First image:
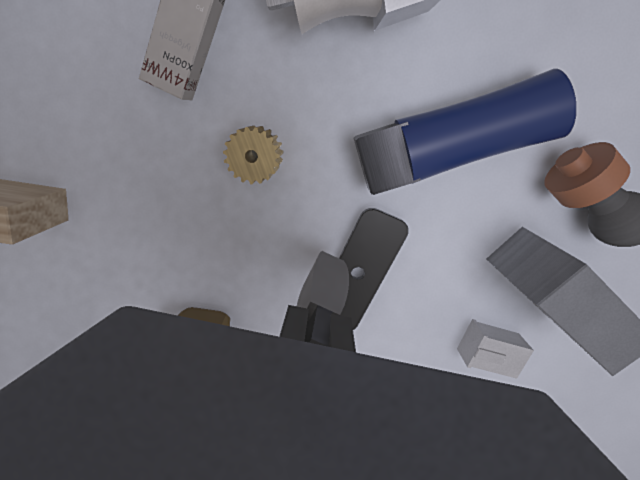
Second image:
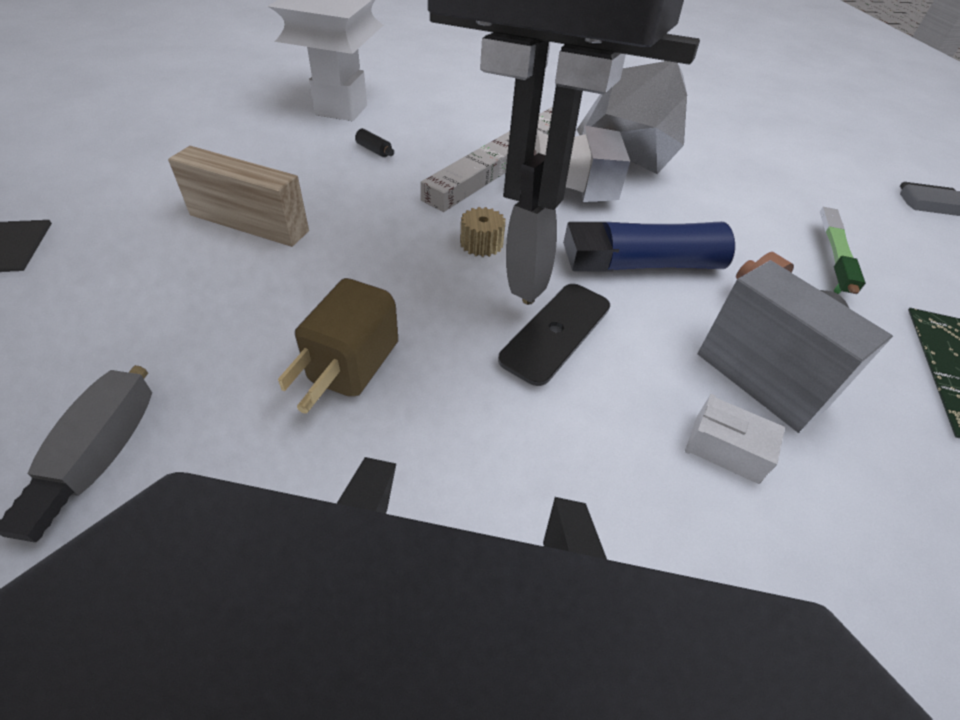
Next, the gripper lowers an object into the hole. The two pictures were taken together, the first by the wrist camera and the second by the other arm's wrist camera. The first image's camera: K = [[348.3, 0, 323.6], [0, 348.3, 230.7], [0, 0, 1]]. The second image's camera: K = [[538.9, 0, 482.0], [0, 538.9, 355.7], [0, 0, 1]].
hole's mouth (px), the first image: (357, 273)
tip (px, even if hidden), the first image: (328, 261)
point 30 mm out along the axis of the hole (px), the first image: (364, 305)
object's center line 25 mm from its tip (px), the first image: (324, 285)
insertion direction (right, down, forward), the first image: [0.00, -0.33, 0.94]
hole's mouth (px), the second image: (556, 326)
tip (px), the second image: (528, 300)
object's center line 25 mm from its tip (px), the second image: (530, 256)
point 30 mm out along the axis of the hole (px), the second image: (568, 275)
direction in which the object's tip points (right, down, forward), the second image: [0.02, 0.68, 0.73]
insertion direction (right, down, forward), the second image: [-0.06, 0.67, 0.74]
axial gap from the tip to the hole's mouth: 0.44 cm
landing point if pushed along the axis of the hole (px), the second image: (527, 307)
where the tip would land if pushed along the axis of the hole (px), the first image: (328, 257)
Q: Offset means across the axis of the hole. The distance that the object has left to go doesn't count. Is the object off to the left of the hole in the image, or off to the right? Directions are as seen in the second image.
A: It's off to the left.
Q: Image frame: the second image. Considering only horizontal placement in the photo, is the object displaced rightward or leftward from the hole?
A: It's displaced leftward.
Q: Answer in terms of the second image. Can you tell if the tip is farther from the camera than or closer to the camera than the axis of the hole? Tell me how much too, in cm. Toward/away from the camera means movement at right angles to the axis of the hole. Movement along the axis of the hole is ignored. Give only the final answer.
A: 0.89 cm farther
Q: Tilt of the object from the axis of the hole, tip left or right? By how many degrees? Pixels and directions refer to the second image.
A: 5° right
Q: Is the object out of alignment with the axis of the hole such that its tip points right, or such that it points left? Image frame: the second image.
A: right
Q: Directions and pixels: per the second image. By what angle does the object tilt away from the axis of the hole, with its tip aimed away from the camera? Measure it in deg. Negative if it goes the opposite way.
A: 0
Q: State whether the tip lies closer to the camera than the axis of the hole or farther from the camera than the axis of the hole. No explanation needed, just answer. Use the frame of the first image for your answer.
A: closer
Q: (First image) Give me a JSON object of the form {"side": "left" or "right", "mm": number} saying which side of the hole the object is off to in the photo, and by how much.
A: {"side": "left", "mm": 13.5}
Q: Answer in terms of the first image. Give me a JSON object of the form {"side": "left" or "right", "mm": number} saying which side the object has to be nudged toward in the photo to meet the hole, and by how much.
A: {"side": "right", "mm": 13.5}
